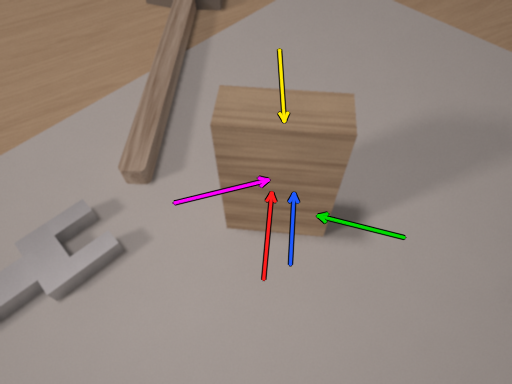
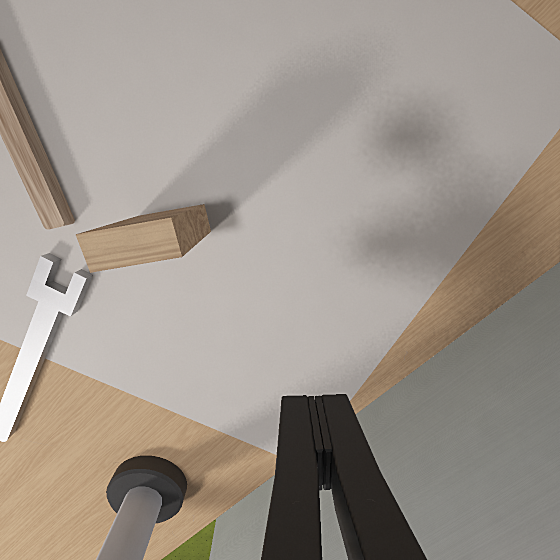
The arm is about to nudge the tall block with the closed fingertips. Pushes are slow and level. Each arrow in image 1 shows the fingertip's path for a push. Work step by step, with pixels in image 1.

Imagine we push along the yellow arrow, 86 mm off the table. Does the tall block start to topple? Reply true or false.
Center of mass: (279, 172)
Path: (279, 49) to (284, 121)
The push is 86 mm up, and the edge of the base is 13 mm past the center of mass.
Tipping takes table friction over about 0.2, and most tables have more.
Answer: true
